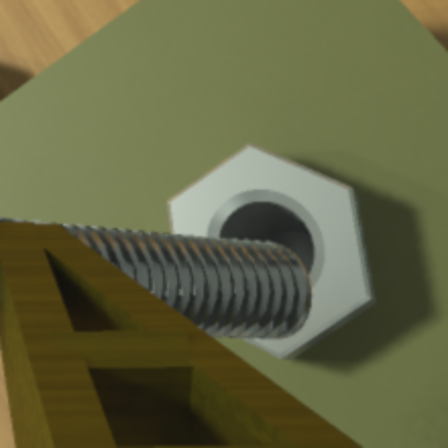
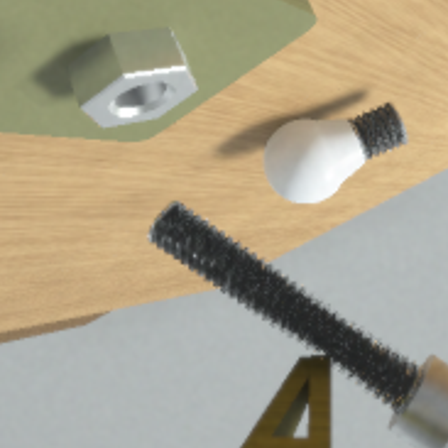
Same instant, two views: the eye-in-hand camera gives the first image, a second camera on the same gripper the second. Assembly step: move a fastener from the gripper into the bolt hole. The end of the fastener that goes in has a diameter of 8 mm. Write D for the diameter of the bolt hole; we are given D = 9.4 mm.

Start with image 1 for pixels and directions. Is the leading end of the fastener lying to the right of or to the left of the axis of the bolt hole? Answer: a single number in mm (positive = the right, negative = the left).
2.8

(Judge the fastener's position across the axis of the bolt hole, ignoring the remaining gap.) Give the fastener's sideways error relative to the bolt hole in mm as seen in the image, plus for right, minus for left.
+2.8 mm

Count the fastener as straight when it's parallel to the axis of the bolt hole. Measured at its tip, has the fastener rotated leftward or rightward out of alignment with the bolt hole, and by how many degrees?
Rightward, 33°

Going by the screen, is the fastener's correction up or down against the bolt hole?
The correction is up on the screen.

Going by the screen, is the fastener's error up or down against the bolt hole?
The error is down on the screen.

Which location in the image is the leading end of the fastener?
(275, 290)

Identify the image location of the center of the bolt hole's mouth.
(264, 247)

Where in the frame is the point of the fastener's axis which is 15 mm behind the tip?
(148, 282)

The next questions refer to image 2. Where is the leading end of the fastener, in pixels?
(162, 220)

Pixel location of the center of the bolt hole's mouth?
(142, 99)

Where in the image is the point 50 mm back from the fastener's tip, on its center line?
(438, 409)

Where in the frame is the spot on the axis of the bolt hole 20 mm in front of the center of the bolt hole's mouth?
(181, 204)

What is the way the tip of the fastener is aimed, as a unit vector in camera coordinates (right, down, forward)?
[-0.83, -0.53, 0.15]

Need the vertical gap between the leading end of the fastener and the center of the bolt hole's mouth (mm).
22.7 mm

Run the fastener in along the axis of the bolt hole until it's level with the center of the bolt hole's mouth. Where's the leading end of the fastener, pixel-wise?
(117, 94)

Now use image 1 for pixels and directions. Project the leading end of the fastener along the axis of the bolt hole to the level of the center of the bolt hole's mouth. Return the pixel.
(302, 305)
